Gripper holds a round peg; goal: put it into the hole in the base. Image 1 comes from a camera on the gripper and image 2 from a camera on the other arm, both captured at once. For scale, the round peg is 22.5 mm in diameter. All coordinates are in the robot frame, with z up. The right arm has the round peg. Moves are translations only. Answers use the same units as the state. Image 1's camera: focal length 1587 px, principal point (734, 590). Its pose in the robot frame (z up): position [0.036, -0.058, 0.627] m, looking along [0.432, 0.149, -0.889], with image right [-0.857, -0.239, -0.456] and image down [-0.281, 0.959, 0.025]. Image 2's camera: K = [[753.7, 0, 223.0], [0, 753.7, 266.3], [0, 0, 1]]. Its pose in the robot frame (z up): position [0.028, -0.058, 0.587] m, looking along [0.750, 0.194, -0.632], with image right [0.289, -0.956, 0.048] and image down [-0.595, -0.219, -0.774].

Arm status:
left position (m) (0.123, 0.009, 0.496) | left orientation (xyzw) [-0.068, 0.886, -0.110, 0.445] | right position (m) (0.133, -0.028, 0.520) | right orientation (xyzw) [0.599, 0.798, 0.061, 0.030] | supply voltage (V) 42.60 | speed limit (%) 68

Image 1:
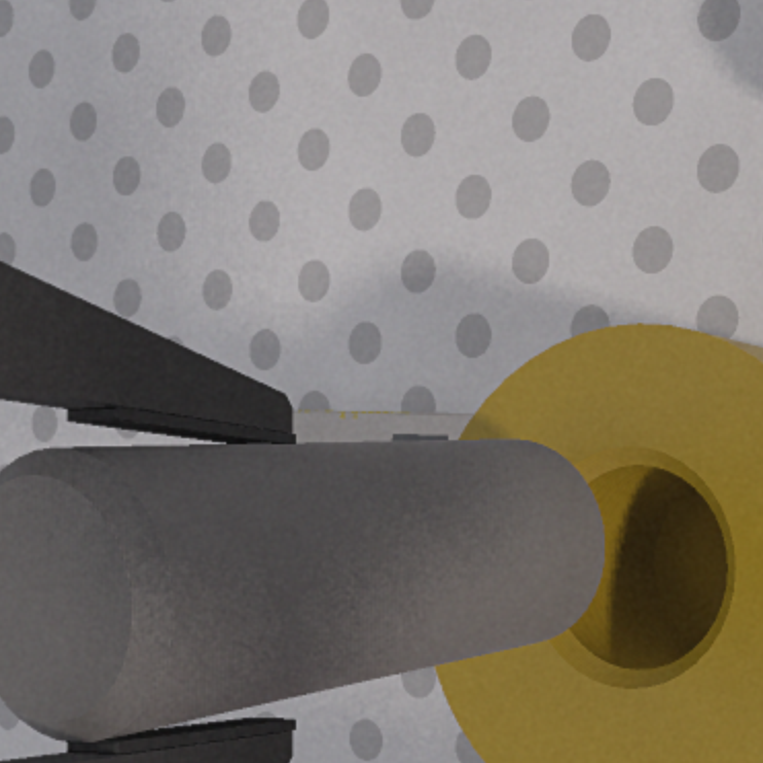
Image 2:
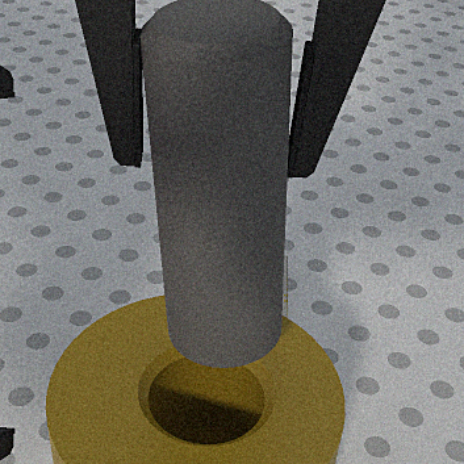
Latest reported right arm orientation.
[0.599, 0.798, 0.061, 0.030]
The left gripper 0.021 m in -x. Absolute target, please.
(0.102, 0.009, 0.496)
